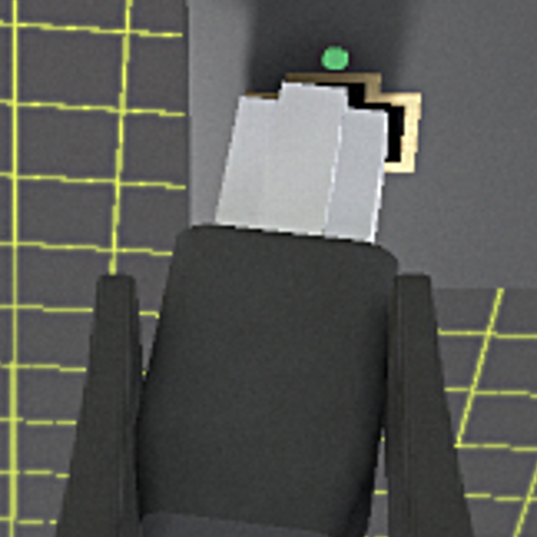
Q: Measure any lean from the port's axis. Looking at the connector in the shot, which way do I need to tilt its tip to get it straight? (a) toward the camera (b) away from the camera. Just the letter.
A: b
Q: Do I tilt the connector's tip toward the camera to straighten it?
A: No.
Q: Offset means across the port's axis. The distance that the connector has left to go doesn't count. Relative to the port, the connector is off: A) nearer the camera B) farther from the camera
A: A
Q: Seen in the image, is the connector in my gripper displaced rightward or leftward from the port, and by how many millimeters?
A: Leftward, 1 mm
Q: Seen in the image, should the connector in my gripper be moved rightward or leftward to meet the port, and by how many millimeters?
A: Rightward, 1 mm
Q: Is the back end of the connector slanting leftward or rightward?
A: It slants leftward.
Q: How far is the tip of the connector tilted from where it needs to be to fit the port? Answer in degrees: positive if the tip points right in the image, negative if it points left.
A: +9°
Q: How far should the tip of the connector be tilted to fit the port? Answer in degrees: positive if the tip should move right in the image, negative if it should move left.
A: -9°
